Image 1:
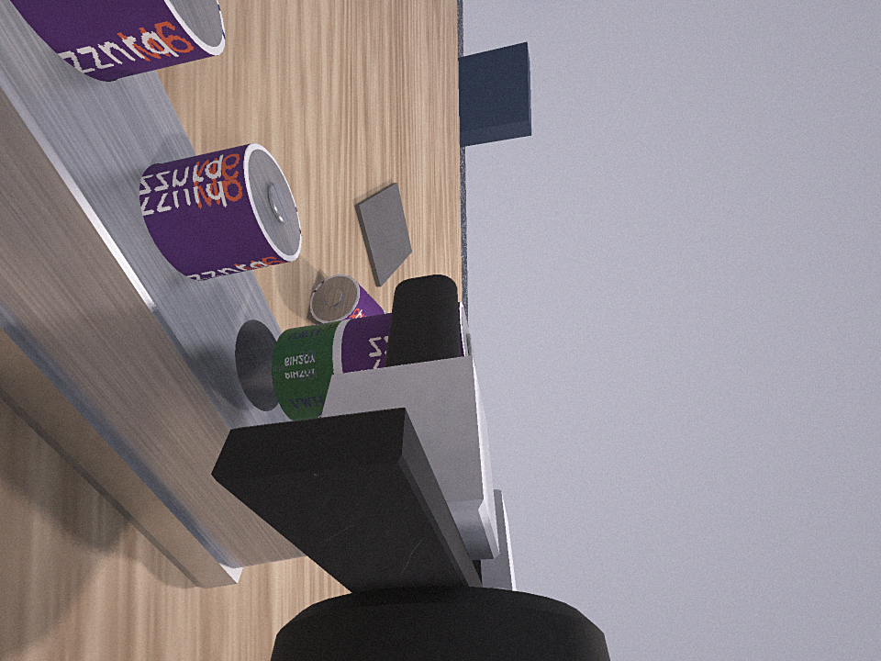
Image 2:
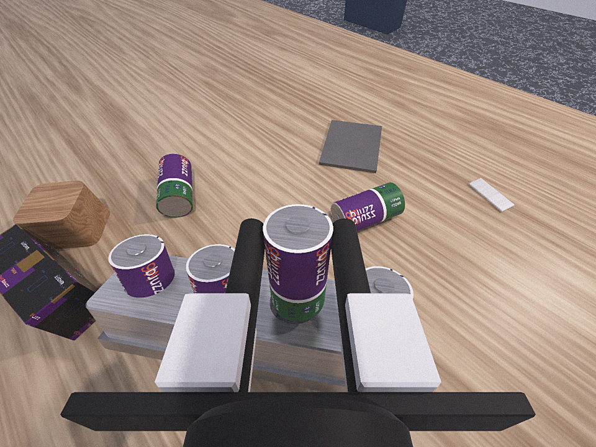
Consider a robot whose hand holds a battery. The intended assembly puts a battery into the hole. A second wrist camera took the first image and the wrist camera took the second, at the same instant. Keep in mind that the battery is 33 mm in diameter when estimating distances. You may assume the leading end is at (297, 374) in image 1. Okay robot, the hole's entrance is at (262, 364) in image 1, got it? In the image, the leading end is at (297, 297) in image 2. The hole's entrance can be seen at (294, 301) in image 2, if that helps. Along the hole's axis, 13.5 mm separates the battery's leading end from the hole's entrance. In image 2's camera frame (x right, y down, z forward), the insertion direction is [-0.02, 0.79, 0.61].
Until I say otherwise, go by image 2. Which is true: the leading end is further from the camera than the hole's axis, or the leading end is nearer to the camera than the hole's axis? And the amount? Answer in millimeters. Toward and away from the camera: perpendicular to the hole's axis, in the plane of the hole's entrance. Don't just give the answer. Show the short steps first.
Image 2: leading end at (297, 297), hole at (294, 301)
Image 1: leading end at (297, 374), hole at (262, 364)
Let g be the gap along the axis, d the offset away from image 2's camera, and s the offset to the right in image 2
s ≈ 2.1 mm
In image 2 it looks 2.8 mm out along the axis: 0.59 g + 0.8 d - 0.01 s = 2.8
In image 1 it looks 10.4 mm out along the axis: 0.89 g + 0.34 d + 0.3 s = 10.4
Solving: g = 13.4 mm, d = -6.4 mm
So: Nearer, 6.4 mm
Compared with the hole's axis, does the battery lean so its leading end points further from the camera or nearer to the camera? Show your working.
If it were straight, the battery would be seen about 37° from end-on
It's seen about 32° from end-on
Its rear end leans 37 - 32 = 5° nearer to the camera, so its leading end points further from the camera
So: Further
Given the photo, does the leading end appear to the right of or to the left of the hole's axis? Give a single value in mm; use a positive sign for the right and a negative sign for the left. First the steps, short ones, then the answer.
Leading end at (297, 297), hole at (294, 301)
Gap along the axis ≈ 13.5 mm
Pushed straight in, it lands at (297, 310)
Its miss has a component of 3.1 px to the right
Scale that way ≈ 1.51 px/mm
Offset = 3.1 / 1.51 = 2.1 mm
So: 2.1
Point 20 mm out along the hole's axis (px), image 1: (315, 354)
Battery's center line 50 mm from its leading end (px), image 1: (436, 355)
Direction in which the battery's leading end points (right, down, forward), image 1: [-0.98, 0.14, 0.13]
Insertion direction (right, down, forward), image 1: [-0.98, 0.19, 0.05]
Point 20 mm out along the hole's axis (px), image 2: (295, 281)
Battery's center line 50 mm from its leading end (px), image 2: (297, 241)
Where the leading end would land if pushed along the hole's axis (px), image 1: (260, 382)
